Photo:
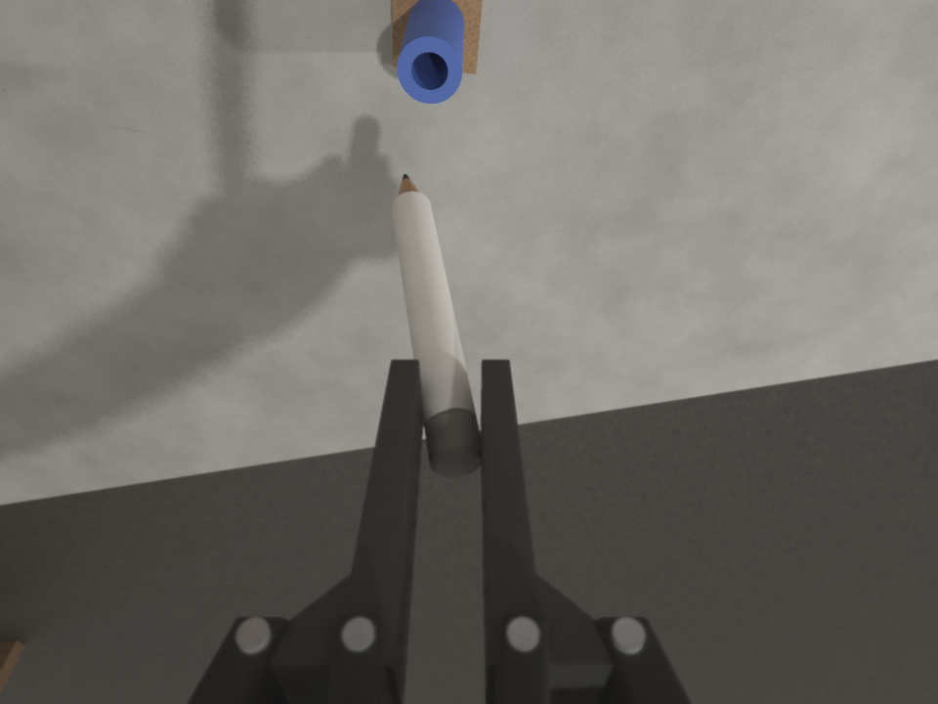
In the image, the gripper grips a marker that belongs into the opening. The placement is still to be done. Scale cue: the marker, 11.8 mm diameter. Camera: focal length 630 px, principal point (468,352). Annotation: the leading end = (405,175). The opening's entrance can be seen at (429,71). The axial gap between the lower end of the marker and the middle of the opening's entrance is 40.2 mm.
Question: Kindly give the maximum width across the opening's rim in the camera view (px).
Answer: 38

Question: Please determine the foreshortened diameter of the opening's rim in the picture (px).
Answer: 36

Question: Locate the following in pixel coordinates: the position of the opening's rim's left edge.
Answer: (411,67)

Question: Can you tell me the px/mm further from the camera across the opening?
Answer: 3.0

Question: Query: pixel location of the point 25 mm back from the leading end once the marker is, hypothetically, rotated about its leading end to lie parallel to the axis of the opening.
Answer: (398,218)

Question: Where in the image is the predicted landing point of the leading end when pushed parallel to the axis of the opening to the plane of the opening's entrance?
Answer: (414,121)

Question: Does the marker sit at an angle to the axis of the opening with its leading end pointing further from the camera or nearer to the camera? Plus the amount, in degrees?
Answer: 4° nearer

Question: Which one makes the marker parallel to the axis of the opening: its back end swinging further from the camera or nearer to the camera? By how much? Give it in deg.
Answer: 4° nearer

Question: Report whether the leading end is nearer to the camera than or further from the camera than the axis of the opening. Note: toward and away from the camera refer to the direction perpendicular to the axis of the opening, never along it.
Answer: Further

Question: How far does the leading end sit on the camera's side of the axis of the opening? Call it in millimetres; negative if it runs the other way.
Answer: -18.3

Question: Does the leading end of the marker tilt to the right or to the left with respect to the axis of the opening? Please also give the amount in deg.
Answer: 11° left
